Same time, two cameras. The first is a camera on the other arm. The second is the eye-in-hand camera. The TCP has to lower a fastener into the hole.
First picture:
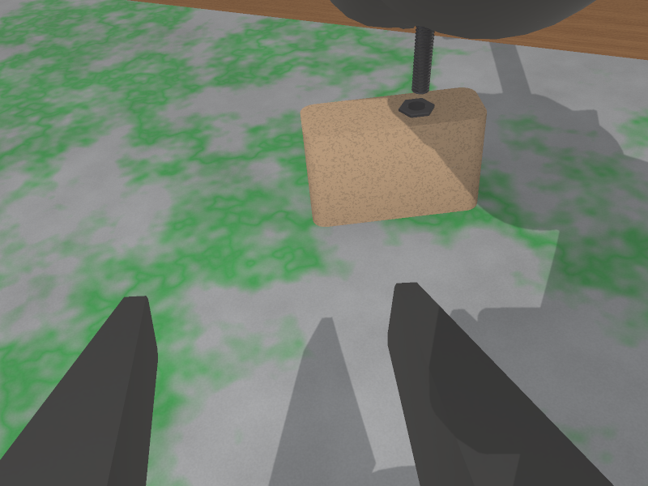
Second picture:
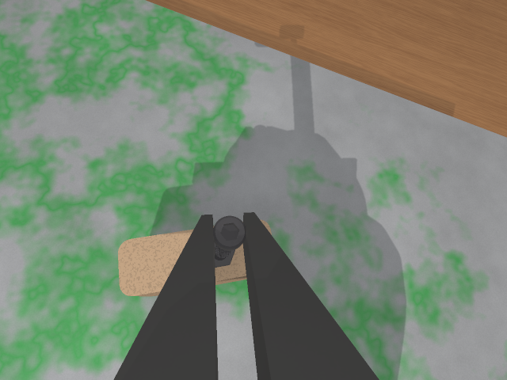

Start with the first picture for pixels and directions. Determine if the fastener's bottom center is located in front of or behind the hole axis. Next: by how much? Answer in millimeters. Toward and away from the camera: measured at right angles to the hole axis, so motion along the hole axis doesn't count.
0 mm

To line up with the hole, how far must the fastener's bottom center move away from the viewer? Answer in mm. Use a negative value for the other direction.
0

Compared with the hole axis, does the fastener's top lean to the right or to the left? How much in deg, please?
Right, 3°

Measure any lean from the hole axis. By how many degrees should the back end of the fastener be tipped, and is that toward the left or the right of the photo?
3°, toward the left.

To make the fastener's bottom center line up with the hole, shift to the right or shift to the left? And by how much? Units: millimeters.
Left, 1 mm

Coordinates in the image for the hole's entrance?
(416,105)

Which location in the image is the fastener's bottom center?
(420,90)

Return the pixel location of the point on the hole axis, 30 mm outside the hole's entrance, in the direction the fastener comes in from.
(418,41)

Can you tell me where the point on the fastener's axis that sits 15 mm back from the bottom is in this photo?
(422,58)

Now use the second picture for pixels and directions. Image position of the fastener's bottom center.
(222,250)

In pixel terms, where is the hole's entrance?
(220,252)

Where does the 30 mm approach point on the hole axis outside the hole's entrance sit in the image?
(219,243)

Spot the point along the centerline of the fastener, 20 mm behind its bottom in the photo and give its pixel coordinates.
(225,244)

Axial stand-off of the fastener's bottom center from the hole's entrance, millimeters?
8 mm

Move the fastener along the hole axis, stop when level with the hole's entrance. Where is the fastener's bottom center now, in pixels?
(222,252)

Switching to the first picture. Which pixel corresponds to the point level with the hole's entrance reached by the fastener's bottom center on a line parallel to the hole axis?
(419,105)

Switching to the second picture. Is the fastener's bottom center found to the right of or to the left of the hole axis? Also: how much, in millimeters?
Right, 1 mm
